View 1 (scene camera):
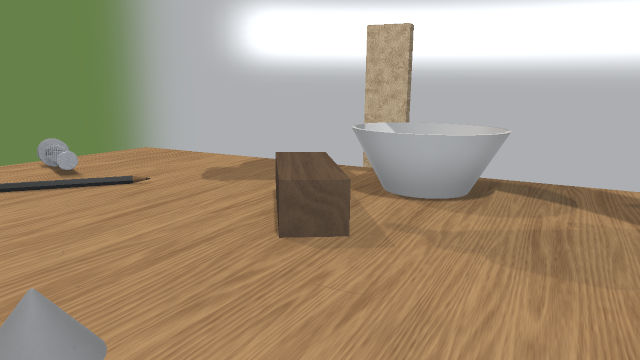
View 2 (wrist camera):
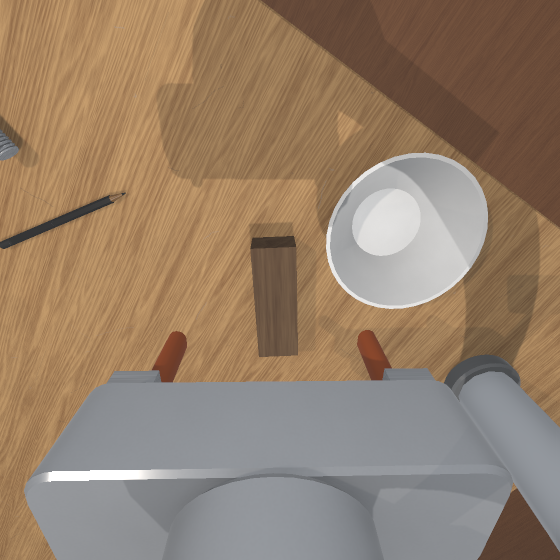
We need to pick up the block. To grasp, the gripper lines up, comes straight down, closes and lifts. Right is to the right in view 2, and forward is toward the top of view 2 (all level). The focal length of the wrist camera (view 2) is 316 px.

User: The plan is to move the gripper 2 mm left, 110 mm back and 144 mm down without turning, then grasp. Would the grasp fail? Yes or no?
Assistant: No
